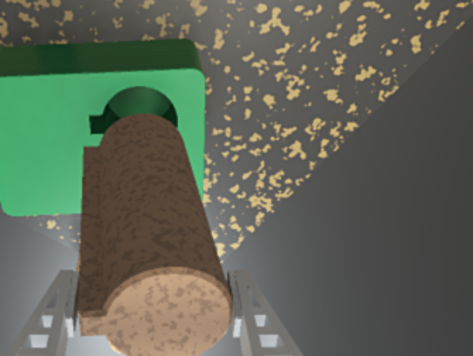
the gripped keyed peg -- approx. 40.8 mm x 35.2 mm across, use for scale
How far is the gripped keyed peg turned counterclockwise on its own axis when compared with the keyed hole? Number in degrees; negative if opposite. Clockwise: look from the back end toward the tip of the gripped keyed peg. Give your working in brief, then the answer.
Across its tip, its midline runs from (94, 154) to (188, 150)
Matched to the keyed hole, that would run from (94, 156) to (188, 149)
So it's rolled about 2° clockwise
So: -2
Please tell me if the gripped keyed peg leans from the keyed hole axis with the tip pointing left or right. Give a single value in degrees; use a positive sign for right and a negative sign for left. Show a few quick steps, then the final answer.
Tip at (141, 152)
50 mm back along its center line: (152, 223)
If it were straight, that would be at (142, 224)
The difference has a component of 10.1 px right
At about 3.03 px/mm, that's 10.1 / 3.03 = 3.3 mm
Its back end leans asin(3.3 / 50) = 4° that way, so its tip points left
So: -4
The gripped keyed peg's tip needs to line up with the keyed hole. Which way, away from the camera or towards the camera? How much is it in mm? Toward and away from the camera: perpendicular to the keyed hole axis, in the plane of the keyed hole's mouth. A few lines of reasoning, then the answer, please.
Tip at (141, 152), keyed hole at (139, 122)
Gap along the axis ≈ 39.2 mm
Pushed straight in, it lands at (141, 112)
Its miss has a component of 10.0 px towards the camera
Scale that way ≈ 1.99 px/mm
Offset = 10.0 / 1.99 = 5.0 mm
So: 5.0 mm away
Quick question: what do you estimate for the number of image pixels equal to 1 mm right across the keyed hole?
2.1
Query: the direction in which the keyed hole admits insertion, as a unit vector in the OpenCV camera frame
[-0.03, -0.57, 0.82]
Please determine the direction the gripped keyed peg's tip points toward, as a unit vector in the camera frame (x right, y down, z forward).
[-0.09, -0.57, 0.82]
